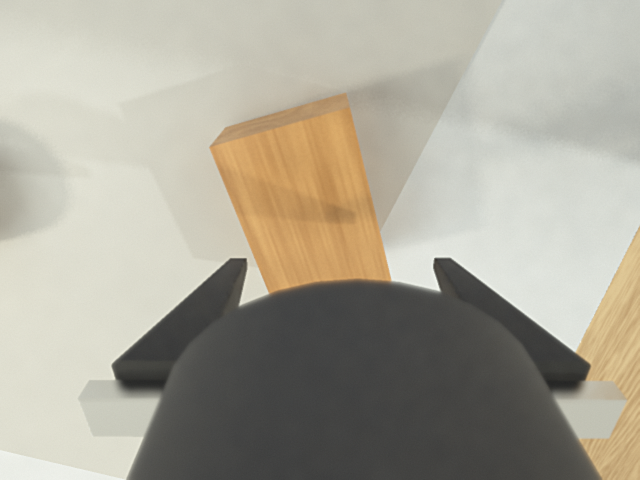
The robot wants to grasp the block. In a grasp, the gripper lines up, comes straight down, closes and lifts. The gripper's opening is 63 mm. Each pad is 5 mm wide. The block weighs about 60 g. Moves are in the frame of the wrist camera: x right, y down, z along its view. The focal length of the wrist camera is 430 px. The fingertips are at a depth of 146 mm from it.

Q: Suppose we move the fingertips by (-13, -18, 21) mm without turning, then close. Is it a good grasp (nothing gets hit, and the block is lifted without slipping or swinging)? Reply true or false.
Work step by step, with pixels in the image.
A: Open fingertips: (223, 213) and (386, 213)
Their height above the table: 22 mm
Way in: clear.
The fingers overlap it by 6 mm from their tips.
Width at the pads: 52 mm
Once gripped, the pads press on it about 15° from head-on.
Weight: about 60 g
Center of mass: (308, 204), 2 mm horizontally from the middle of where it's gripped
The pads can hold that.
Answer: true

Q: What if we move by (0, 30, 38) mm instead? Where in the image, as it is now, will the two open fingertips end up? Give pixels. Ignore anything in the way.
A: (262, 328) and (409, 328)

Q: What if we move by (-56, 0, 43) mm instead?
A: (136, 258) and (280, 258)

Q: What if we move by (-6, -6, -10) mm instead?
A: (224, 245) and (423, 245)

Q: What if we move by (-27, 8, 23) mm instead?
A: (189, 279) and (349, 279)

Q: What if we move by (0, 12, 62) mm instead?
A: (269, 280) and (399, 280)

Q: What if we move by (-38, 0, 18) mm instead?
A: (155, 260) and (320, 260)

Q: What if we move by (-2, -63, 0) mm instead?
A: (241, 76) and (427, 75)

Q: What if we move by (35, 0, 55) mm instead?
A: (341, 256) and (476, 256)
